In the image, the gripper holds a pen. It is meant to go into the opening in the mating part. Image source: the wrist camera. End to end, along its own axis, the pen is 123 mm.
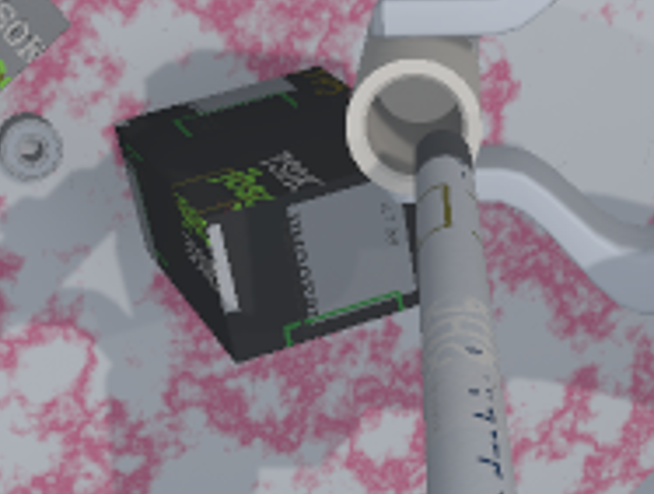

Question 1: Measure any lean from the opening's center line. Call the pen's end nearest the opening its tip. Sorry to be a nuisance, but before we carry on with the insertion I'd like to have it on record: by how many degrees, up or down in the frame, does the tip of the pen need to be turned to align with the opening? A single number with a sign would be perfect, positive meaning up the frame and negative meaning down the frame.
-2°
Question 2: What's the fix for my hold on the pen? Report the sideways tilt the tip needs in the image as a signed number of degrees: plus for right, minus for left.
2°
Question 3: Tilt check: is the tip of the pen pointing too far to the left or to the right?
left
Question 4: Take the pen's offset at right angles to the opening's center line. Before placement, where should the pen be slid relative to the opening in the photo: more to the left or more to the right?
It should be slid more to the left.
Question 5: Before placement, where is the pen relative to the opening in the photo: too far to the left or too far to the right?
It's too far to the right.
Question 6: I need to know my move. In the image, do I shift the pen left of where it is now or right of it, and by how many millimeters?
Left of it, 4.0 mm
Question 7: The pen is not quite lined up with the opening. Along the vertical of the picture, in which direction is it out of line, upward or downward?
Downward
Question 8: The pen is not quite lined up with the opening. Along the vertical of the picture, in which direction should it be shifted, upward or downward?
Upward
